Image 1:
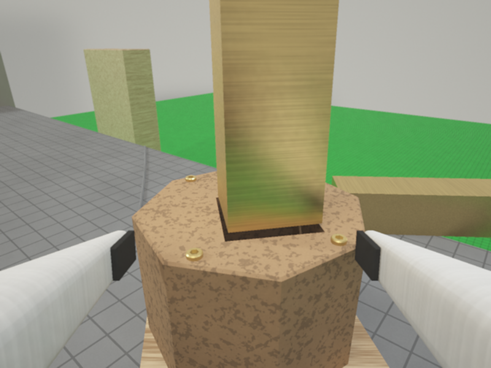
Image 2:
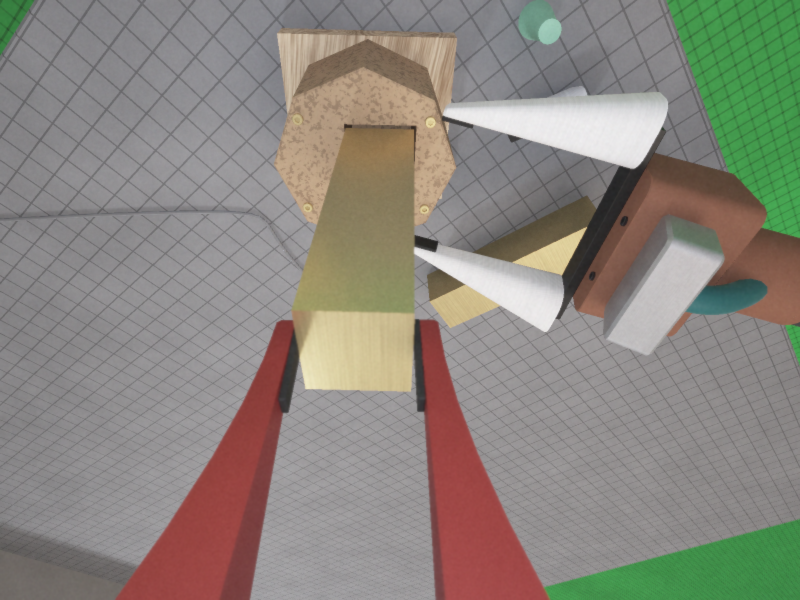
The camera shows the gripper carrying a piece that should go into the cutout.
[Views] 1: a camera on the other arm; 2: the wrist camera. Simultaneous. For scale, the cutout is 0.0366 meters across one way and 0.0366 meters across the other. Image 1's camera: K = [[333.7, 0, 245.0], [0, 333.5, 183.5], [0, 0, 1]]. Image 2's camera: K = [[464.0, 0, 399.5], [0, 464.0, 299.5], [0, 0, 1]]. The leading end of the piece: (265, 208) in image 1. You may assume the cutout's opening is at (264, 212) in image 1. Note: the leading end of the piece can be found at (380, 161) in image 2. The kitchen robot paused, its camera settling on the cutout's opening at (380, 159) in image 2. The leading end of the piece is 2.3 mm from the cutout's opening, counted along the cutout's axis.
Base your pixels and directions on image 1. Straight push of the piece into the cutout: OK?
Not yet. Tilt the piece's tail end 2.3 deg towards the camera, pivoting on its tip. Then push it straight in.
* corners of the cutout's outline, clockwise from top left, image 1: (215, 197), (294, 191), (325, 232), (224, 241)
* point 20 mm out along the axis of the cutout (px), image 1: (265, 166)
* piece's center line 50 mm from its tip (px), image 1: (266, 77)
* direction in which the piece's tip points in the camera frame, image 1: [0.01, 0.94, 0.35]
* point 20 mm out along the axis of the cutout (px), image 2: (379, 176)
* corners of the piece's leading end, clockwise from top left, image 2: (345, 127), (414, 129), (412, 191), (349, 190)
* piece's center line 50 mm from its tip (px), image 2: (374, 208)
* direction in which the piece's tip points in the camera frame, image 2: [0.02, -0.65, 0.76]
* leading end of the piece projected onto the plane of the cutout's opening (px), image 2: (380, 159)
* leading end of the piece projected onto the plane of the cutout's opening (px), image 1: (264, 213)
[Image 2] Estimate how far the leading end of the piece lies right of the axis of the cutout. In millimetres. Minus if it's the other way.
0.0
